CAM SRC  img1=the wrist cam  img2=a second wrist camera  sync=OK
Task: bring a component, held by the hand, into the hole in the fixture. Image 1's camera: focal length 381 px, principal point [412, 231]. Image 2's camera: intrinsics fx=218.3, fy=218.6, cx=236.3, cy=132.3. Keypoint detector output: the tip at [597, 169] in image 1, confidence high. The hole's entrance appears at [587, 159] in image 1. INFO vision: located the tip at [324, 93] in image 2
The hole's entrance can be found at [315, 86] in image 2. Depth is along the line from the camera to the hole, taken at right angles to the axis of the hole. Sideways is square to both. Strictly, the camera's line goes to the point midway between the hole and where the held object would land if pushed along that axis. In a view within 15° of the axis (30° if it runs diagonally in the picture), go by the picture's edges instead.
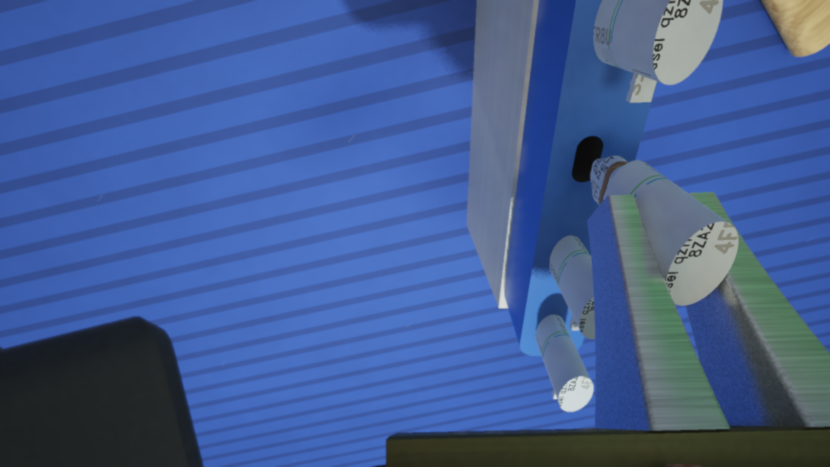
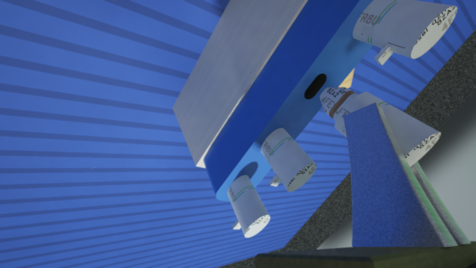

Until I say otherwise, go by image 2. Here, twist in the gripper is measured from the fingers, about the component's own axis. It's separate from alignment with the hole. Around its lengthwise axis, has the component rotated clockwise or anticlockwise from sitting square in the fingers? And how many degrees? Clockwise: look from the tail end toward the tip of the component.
0 degrees
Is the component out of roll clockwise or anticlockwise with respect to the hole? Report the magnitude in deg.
0 degrees
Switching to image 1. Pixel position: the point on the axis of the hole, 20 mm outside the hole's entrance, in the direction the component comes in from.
[615, 186]
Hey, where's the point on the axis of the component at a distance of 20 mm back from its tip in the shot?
[628, 199]
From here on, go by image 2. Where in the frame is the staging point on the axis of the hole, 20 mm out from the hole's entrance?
[341, 104]
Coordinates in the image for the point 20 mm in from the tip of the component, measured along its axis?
[353, 112]
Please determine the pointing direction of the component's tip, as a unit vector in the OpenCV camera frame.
[-0.36, -0.58, 0.74]
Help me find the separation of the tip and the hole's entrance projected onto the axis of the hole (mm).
7.6
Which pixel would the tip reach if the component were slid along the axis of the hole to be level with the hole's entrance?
[315, 86]
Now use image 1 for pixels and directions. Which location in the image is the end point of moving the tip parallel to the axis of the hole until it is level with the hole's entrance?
[587, 159]
